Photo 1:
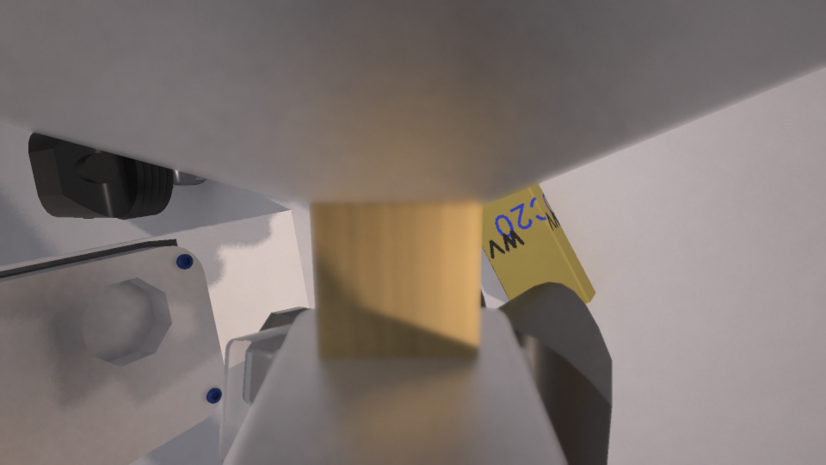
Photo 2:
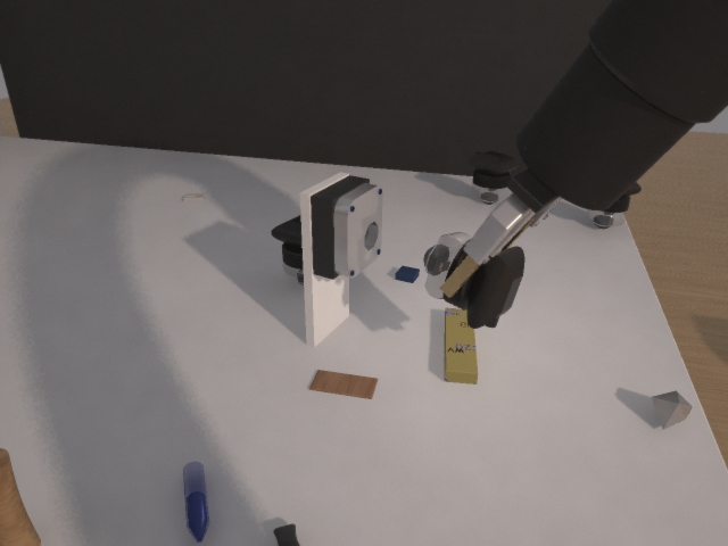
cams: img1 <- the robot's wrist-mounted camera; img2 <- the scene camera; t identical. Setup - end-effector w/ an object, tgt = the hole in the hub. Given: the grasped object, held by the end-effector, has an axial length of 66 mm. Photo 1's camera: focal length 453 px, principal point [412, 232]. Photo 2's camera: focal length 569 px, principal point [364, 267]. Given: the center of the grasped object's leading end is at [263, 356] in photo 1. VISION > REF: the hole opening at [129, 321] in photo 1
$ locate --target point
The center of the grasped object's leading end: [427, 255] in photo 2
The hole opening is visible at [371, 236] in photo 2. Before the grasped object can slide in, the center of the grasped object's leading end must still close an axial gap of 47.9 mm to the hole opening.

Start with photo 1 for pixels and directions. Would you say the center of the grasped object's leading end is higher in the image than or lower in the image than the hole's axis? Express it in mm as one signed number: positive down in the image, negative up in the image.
4

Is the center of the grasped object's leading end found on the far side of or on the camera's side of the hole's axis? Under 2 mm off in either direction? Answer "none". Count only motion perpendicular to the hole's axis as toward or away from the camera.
Far side

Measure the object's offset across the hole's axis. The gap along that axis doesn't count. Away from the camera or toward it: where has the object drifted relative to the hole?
Away from it

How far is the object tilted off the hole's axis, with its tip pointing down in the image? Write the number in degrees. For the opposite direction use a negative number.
-5

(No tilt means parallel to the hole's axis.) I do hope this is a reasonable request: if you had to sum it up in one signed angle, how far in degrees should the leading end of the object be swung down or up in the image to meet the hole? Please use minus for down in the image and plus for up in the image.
-5°

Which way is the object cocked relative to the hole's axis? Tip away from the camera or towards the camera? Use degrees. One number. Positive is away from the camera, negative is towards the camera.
-11

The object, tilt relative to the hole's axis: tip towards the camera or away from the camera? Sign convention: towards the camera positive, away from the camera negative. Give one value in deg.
11

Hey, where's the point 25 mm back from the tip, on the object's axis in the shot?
[368, 381]

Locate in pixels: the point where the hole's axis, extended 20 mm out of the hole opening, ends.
[172, 325]

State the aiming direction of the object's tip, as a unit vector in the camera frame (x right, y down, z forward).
[-0.91, -0.08, 0.40]

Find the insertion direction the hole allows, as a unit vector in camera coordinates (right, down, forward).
[-0.84, 0.05, 0.54]

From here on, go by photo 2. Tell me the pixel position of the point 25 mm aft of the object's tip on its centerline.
[458, 269]

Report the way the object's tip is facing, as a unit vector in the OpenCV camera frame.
[-0.78, -0.39, 0.48]

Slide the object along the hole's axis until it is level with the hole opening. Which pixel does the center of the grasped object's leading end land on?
[367, 241]

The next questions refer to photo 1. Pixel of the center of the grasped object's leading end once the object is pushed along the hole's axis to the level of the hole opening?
[142, 339]

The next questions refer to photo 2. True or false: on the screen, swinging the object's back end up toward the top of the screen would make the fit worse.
False

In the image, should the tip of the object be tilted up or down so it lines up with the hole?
down
